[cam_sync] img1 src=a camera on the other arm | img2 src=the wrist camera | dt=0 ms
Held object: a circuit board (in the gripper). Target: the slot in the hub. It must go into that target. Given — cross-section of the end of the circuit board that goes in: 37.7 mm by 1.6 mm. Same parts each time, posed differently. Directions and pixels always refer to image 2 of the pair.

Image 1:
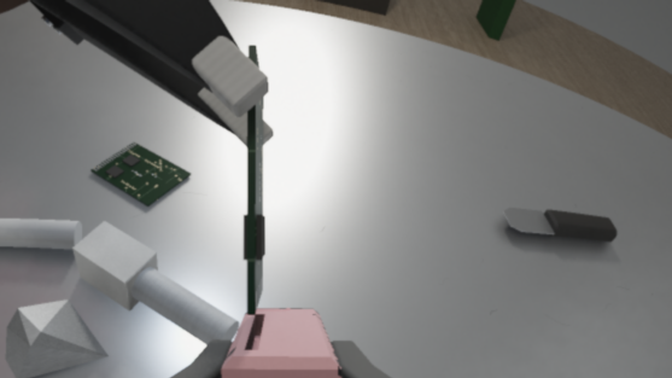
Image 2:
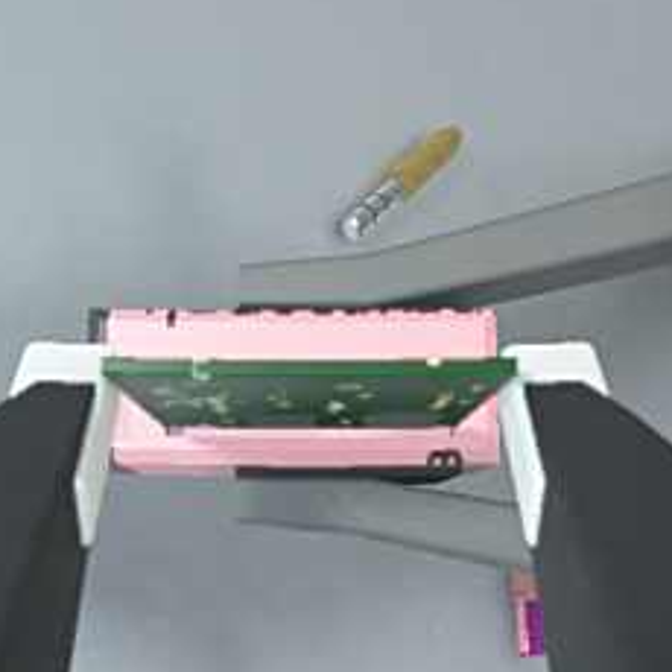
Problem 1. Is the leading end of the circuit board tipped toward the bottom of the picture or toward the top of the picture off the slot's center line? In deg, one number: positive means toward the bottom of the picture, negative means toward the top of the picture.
0.0
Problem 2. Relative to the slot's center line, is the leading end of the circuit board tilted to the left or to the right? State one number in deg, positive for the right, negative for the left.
0.0
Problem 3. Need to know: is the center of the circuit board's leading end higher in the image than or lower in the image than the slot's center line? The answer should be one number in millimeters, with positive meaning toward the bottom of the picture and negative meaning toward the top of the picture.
0.0
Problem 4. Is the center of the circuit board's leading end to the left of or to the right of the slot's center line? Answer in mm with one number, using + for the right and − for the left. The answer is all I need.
0.0
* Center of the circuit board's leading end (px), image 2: [309, 423]
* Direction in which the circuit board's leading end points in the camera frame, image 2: [0.00, 0.39, 0.92]

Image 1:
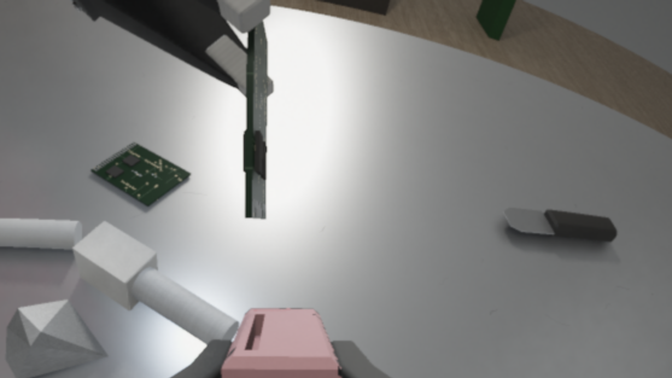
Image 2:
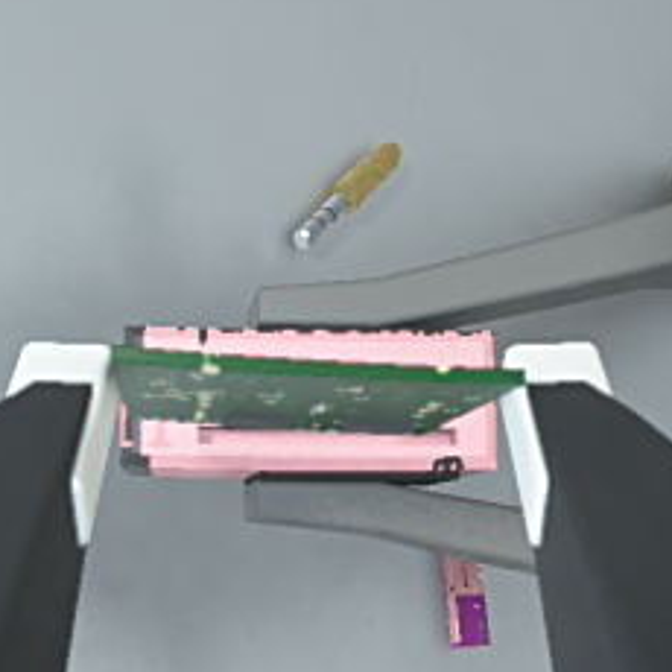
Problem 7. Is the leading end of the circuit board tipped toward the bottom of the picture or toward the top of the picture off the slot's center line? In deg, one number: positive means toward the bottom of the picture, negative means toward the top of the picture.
0.4
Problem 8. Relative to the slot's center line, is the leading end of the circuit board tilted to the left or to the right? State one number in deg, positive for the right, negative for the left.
-0.4
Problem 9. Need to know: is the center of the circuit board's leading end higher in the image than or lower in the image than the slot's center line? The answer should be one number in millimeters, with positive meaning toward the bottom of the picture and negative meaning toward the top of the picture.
0.4
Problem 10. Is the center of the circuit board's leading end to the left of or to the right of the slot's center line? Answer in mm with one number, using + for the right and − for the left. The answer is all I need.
-9.6
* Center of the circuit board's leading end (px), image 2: [276, 423]
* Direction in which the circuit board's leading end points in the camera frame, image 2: [-0.10, 0.39, 0.92]

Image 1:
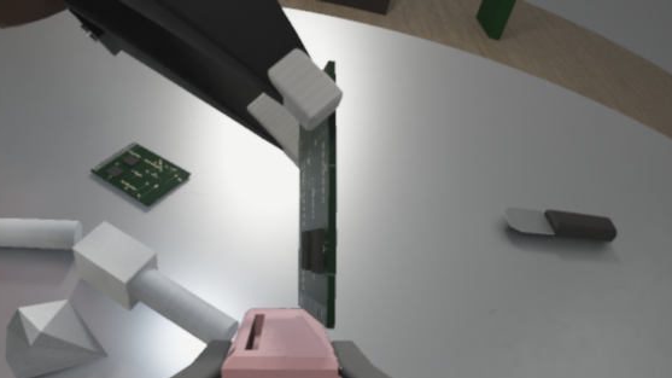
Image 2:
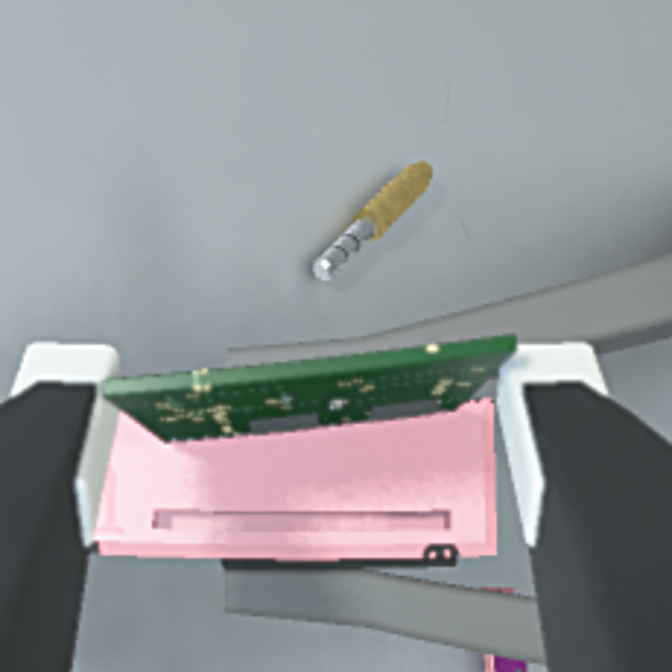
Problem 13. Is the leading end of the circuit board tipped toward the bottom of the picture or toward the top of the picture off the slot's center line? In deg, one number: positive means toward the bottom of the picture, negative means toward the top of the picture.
0.1
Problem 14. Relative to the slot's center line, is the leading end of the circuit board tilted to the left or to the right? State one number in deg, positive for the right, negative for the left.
2.4
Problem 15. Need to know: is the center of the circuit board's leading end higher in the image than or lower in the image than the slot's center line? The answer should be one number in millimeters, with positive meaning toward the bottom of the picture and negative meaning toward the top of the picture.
-12.7
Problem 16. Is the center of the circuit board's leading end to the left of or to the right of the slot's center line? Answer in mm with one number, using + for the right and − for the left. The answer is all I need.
0.8
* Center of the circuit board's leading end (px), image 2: [309, 423]
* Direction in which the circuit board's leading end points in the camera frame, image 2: [0.00, 0.39, 0.92]

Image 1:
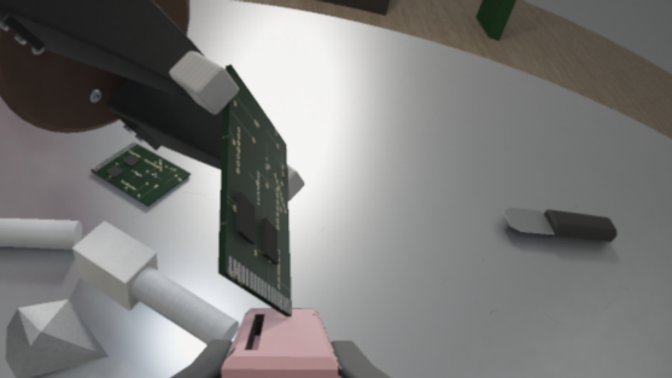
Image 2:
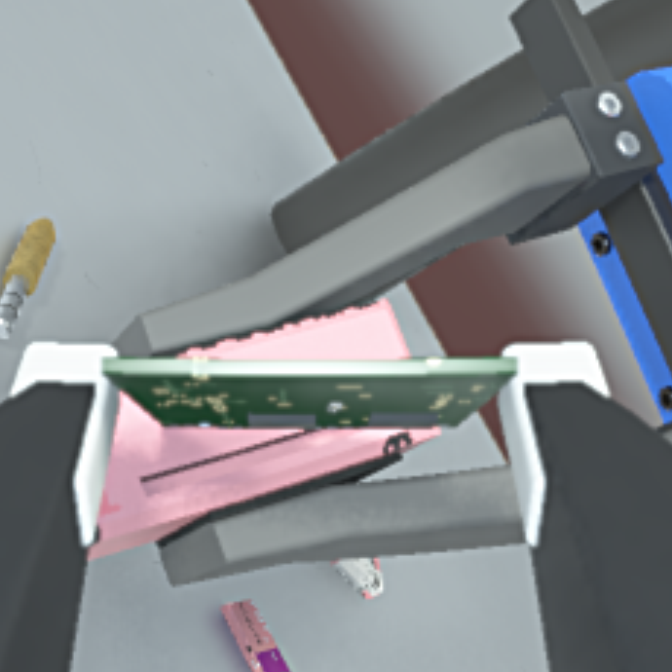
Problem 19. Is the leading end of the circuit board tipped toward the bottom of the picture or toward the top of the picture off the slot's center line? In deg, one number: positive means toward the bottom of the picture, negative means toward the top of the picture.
-10.1
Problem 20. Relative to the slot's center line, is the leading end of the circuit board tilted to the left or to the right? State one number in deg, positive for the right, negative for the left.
21.6
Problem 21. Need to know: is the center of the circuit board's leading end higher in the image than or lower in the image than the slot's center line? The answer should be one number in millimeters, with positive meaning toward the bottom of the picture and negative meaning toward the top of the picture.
-1.8
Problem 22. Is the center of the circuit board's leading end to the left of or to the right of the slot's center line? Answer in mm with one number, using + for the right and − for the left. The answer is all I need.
1.8
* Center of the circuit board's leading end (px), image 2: [309, 423]
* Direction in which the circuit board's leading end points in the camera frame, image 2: [0.00, 0.39, 0.92]
